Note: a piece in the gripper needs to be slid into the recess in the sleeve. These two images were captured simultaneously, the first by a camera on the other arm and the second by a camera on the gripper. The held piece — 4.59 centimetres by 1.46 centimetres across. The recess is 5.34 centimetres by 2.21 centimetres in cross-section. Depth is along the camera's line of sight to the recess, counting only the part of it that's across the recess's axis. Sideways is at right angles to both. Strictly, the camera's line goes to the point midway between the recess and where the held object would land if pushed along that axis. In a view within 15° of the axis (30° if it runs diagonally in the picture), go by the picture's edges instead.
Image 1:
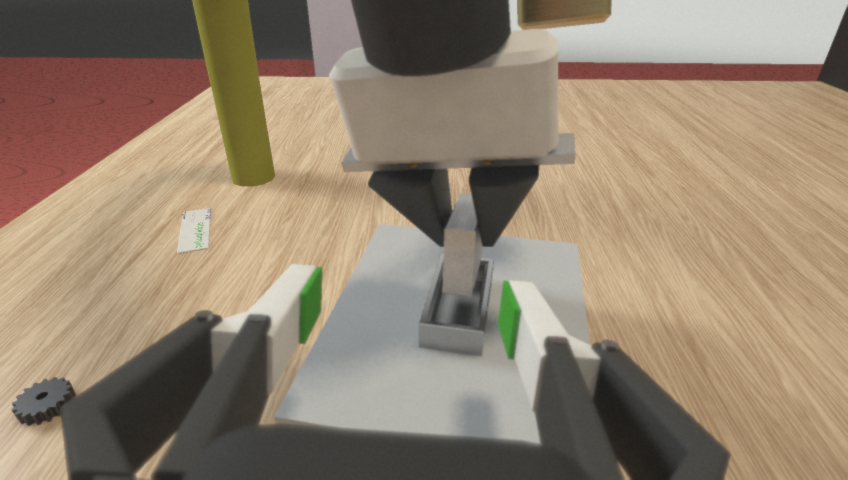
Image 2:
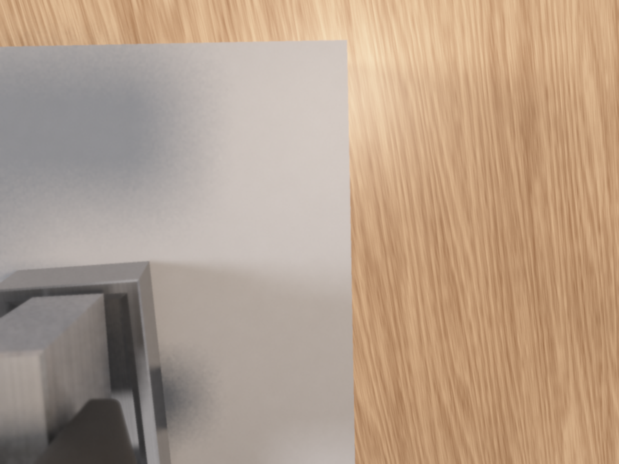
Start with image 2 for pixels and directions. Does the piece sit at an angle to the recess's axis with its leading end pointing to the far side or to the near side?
Far side

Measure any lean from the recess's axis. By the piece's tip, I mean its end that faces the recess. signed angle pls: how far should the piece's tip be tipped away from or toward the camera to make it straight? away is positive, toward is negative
-4°

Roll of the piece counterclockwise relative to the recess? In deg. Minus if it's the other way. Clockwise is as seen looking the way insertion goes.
-1

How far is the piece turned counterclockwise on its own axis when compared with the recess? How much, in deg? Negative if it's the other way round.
-1

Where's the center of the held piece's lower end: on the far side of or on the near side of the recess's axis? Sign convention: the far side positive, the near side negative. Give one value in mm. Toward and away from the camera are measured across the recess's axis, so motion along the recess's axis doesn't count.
-6.7

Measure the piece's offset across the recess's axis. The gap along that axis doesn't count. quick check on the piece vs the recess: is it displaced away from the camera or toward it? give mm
toward the camera, 6.7 mm
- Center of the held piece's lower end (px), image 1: [463, 272]
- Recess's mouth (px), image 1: [459, 288]
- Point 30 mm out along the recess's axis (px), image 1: [461, 240]
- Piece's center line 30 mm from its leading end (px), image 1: [466, 222]
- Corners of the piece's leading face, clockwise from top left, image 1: [457, 252], [480, 255], [470, 296], [443, 293]
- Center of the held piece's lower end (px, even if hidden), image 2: [77, 394]
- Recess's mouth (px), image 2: [83, 412]
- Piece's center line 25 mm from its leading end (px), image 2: [35, 455]
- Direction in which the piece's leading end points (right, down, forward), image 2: [-0.13, -0.13, 0.98]
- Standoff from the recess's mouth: 5.1 mm
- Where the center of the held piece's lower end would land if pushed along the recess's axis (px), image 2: [83, 383]
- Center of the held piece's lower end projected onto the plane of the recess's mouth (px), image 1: [463, 280]

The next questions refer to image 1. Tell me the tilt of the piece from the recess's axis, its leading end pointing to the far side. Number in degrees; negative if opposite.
-5

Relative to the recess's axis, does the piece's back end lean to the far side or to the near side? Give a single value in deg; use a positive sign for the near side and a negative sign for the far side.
-5
